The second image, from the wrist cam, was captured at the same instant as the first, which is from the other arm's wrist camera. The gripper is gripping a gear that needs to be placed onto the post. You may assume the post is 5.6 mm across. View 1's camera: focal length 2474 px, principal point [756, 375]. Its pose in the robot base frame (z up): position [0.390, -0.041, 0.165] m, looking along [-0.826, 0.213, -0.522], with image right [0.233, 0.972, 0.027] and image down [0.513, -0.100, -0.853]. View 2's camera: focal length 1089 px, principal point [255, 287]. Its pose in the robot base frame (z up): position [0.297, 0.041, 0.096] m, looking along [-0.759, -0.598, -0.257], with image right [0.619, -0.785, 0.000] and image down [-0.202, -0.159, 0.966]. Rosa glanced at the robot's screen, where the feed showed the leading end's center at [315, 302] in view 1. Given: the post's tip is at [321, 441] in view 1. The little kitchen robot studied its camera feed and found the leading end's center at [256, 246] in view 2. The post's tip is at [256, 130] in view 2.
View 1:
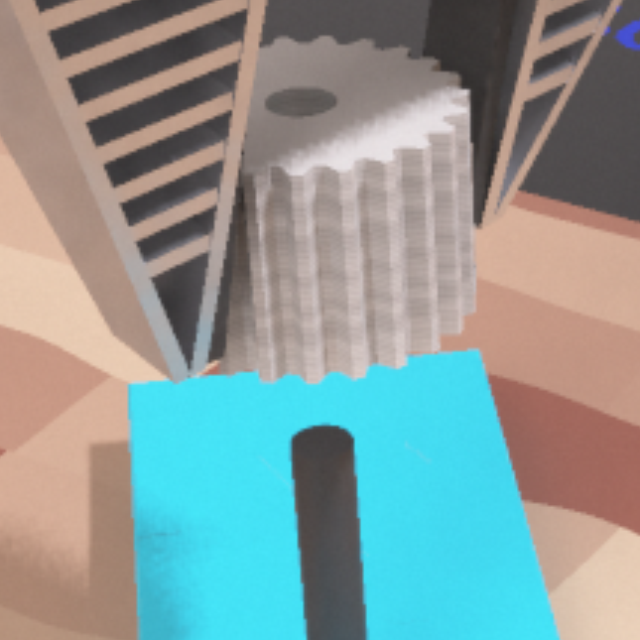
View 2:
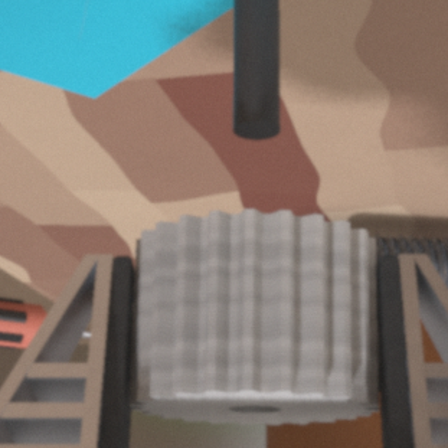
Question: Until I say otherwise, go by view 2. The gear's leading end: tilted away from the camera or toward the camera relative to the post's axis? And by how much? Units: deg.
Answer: Toward, 1°
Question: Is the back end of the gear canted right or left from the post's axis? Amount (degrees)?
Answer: Left, 1°
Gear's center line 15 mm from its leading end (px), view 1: [303, 141]
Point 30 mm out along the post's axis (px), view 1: [298, 133]
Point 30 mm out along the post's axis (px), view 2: [256, 383]
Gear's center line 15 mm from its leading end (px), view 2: [254, 377]
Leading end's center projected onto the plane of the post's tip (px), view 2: [256, 129]
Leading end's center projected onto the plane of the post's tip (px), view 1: [326, 444]
